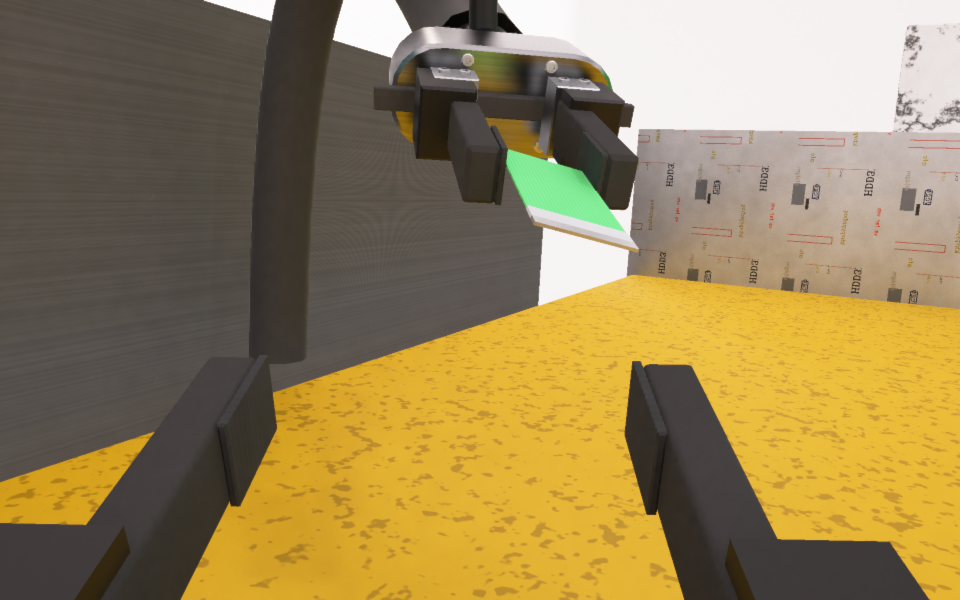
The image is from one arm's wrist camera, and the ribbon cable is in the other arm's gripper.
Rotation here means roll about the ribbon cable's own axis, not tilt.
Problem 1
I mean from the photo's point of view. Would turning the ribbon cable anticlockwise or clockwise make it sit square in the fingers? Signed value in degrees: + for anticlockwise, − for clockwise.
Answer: +13.1
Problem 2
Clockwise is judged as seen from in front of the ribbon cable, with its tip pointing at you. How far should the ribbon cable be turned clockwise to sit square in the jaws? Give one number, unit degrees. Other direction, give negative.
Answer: -13.1
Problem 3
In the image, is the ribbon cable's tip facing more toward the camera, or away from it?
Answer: Toward
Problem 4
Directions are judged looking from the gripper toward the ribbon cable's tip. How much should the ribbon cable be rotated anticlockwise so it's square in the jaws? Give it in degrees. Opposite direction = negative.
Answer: -13.1
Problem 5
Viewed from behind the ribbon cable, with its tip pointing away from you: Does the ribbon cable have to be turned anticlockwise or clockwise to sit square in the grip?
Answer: Clockwise
